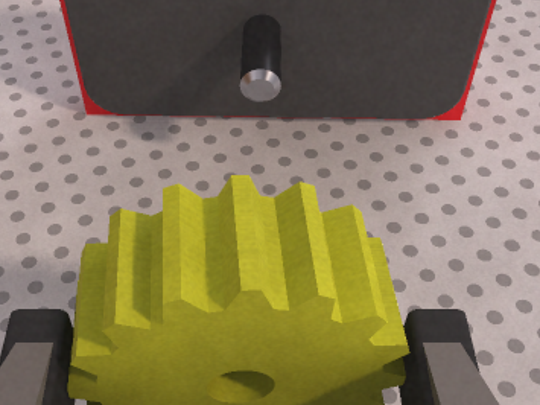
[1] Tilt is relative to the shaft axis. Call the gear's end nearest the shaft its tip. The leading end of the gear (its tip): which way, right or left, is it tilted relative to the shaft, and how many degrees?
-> Left, 6°
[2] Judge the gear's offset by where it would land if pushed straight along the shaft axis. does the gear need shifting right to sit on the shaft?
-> yes
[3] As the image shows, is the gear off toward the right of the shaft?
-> No
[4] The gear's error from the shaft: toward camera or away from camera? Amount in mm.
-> Toward camera, 8.3 mm.
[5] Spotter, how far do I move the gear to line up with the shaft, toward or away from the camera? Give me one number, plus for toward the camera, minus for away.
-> -8.3 mm
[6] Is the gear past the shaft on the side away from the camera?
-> No
